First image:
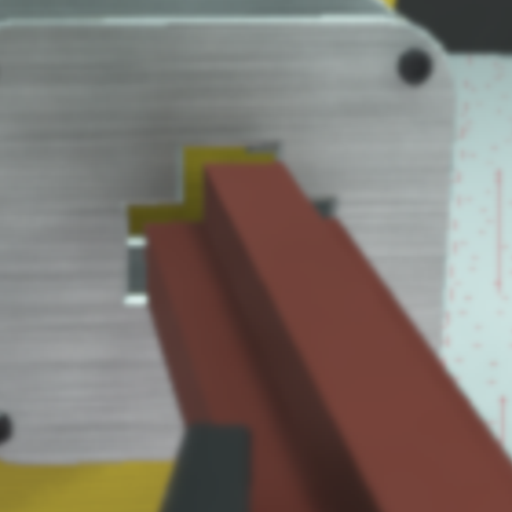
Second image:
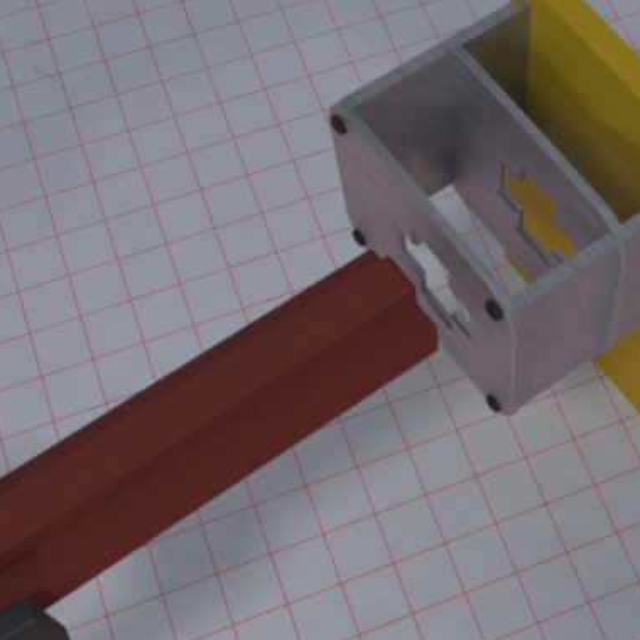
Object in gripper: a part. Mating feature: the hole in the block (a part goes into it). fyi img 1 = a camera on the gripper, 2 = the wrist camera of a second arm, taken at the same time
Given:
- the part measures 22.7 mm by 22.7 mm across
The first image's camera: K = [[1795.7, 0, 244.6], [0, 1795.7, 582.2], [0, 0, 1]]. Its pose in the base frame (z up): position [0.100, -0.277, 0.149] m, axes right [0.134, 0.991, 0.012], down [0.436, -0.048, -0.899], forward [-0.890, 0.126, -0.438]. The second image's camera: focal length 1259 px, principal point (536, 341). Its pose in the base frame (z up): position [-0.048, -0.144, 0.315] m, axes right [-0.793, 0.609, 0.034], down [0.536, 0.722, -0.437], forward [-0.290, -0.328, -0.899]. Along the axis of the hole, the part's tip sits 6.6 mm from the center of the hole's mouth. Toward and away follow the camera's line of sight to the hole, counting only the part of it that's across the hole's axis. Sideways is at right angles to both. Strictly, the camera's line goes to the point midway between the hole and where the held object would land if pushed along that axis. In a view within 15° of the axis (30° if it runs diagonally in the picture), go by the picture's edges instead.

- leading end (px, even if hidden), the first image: (241, 257)
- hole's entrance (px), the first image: (230, 249)
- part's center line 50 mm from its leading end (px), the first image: (313, 404)
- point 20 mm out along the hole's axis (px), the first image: (252, 298)
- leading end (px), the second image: (406, 298)
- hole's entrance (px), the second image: (432, 281)
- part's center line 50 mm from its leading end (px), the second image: (189, 437)
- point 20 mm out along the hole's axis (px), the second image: (349, 334)
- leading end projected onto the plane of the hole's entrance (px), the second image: (433, 281)
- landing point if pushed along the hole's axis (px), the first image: (234, 243)
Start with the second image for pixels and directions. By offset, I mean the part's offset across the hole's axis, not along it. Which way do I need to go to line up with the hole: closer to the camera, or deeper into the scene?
Deeper into the scene.
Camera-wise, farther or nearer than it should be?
Nearer
